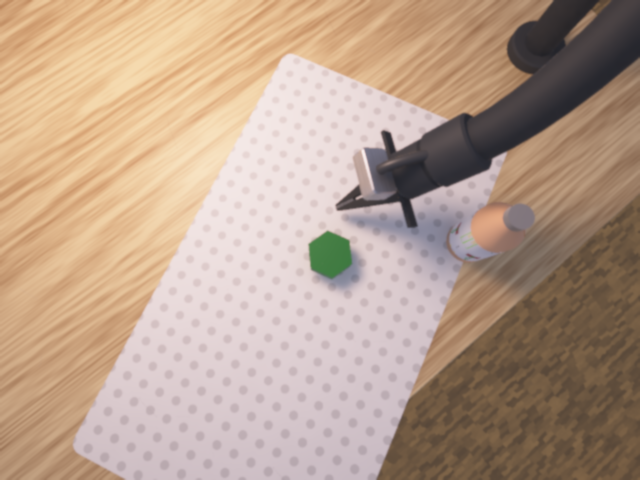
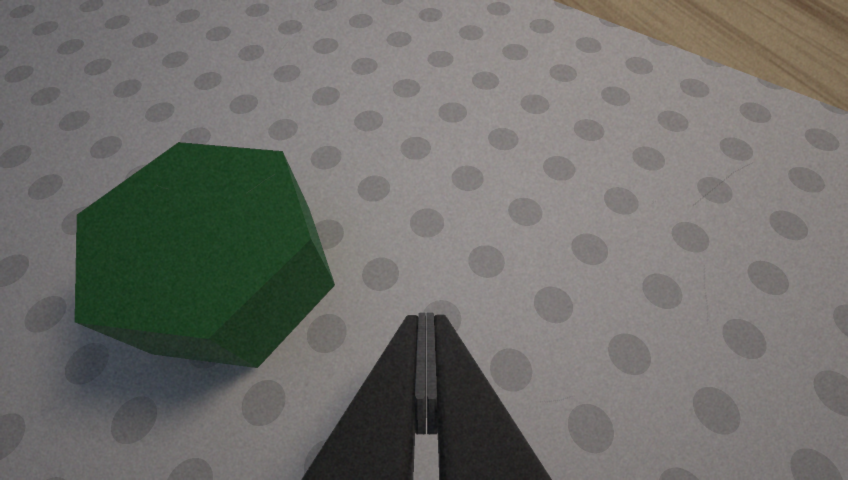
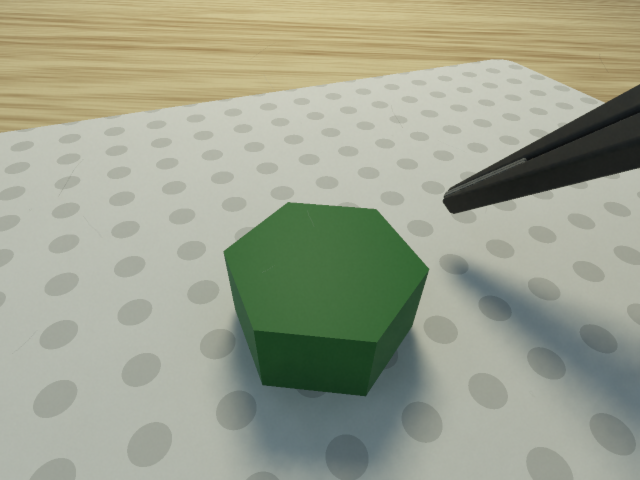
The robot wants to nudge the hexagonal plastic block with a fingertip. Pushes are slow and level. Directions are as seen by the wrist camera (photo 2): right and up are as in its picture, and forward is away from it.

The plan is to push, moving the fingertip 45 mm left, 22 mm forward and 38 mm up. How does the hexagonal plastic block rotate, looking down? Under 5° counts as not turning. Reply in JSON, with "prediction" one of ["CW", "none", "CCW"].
{"prediction": "CCW"}

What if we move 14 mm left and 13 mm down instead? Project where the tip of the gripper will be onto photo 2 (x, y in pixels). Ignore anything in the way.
(372, 375)

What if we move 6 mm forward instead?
(426, 322)

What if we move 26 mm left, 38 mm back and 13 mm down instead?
(275, 450)
